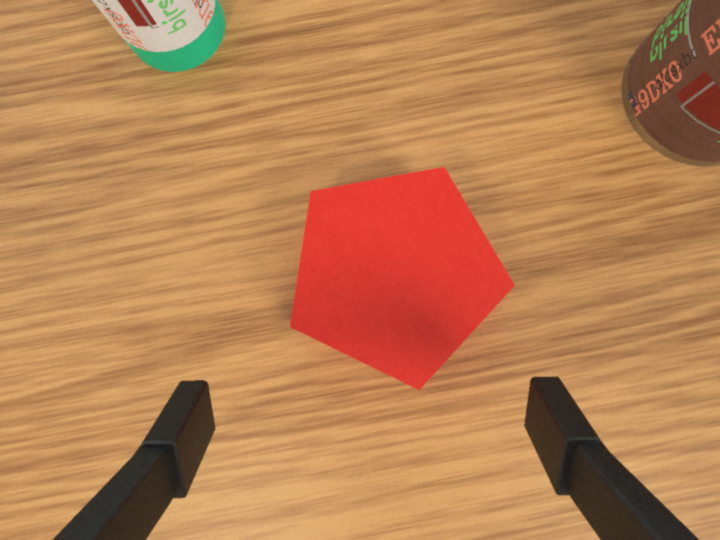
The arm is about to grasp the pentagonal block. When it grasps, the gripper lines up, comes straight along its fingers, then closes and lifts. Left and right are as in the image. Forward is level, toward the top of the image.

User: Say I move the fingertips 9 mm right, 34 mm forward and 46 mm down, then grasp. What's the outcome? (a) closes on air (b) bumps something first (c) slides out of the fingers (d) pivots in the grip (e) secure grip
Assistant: e

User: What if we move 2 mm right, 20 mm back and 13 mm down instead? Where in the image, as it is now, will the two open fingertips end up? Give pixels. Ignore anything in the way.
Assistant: (229, 465) and (522, 463)

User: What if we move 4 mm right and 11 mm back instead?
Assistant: (223, 445) and (541, 442)

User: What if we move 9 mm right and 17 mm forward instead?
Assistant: (244, 343) and (553, 340)

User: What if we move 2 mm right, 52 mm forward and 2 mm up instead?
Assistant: (224, 225) and (525, 221)

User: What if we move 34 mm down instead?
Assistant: (243, 392) and (494, 389)

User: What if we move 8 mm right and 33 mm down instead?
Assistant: (265, 392) and (517, 389)
